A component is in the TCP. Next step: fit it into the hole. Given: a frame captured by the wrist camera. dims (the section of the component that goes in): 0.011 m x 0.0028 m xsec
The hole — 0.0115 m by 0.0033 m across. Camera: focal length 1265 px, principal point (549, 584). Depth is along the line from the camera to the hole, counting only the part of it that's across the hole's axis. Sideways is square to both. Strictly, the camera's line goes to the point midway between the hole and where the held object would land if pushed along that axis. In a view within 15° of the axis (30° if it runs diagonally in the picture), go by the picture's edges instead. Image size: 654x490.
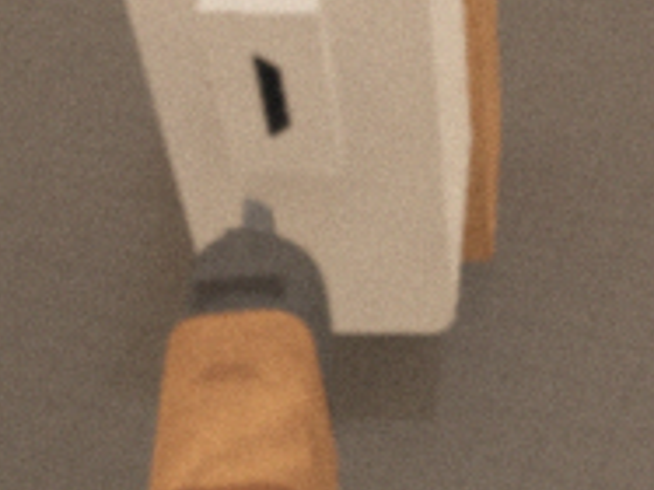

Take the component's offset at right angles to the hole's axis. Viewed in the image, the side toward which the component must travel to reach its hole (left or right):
Left
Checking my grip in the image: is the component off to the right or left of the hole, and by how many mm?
Right, 2.8 mm
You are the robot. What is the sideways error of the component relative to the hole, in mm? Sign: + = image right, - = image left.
+2.8 mm
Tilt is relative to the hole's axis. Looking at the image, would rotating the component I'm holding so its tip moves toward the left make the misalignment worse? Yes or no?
Yes
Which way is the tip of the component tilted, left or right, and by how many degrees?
Left, 5.4 degrees
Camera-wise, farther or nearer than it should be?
Farther
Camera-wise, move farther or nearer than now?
Nearer
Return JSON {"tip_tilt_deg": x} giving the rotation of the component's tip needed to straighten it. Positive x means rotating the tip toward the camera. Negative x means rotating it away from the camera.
{"tip_tilt_deg": 7.8}
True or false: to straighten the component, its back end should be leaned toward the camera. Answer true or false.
false
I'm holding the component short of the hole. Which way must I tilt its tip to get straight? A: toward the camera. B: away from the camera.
A
